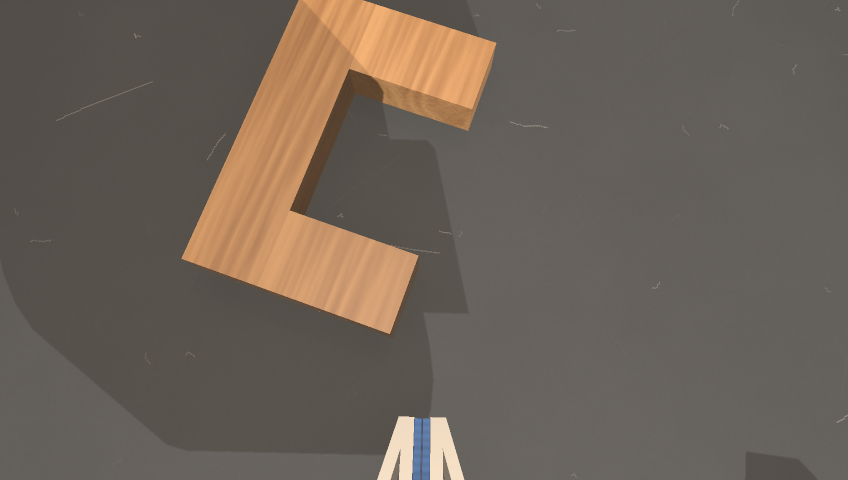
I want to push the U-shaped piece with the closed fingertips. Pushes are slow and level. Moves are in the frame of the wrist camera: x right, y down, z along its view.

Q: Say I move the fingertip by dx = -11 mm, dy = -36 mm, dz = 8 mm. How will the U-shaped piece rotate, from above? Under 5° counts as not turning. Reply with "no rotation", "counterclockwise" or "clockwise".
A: no rotation
